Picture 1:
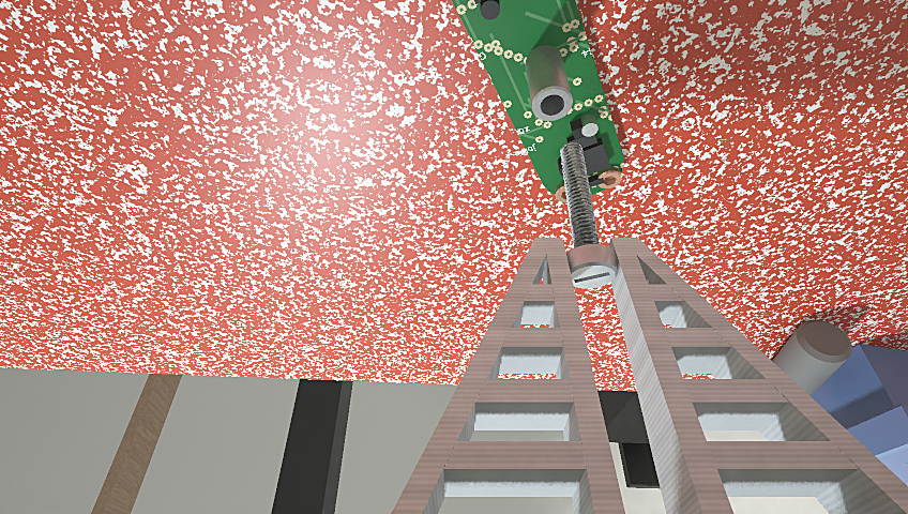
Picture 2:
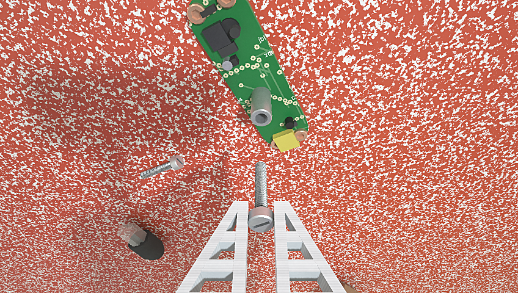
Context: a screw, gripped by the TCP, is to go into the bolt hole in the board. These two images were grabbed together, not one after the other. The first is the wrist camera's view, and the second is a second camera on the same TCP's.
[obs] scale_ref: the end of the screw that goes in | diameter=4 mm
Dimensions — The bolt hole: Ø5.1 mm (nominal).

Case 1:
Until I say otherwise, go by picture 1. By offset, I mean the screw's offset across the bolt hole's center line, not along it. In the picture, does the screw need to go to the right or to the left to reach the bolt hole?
It needs to go to the left.

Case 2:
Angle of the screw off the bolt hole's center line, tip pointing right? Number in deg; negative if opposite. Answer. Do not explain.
2

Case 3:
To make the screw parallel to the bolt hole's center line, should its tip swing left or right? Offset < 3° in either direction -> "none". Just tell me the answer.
none

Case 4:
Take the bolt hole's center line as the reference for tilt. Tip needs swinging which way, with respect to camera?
Away from the camera.

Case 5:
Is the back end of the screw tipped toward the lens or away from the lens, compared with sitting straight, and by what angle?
Away from the lens, 6°

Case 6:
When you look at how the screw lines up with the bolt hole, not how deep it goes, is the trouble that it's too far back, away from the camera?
No

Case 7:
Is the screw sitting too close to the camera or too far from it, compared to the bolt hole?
Too close
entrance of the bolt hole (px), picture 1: (552,105)
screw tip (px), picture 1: (571,150)
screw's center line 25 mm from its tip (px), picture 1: (590,271)
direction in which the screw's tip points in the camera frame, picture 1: [0.00, -0.84, 0.54]
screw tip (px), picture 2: (260,165)
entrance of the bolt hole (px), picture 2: (261,118)
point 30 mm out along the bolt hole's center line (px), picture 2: (261,176)
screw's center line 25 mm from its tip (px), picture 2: (261,221)
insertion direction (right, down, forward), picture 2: [0.00, -0.69, 0.73]
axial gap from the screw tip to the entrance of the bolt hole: 21 mm
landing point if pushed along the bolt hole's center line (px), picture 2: (260,127)
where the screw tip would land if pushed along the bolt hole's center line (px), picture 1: (556,84)

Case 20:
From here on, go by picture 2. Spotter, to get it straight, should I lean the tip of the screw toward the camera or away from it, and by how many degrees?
Toward the camera, 7°

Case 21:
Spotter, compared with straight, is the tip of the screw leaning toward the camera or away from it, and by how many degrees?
Away from the camera, 7°

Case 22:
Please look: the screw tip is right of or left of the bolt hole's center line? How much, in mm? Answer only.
0 mm
